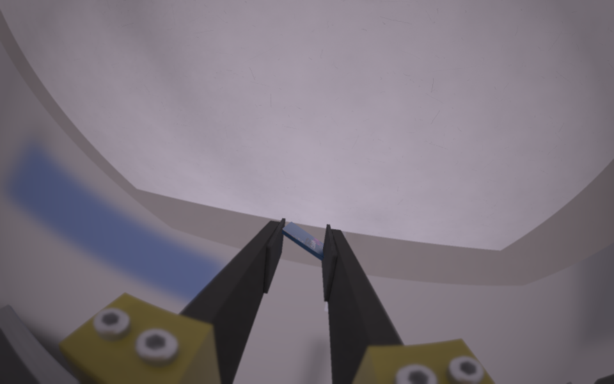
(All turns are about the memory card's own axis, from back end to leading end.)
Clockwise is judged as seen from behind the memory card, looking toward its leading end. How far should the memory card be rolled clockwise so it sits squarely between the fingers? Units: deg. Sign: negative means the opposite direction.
-26.9

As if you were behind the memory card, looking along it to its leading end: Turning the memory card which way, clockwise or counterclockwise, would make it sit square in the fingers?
counterclockwise

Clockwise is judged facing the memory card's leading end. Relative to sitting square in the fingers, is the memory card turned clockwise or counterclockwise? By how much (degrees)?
counterclockwise, 26.9°
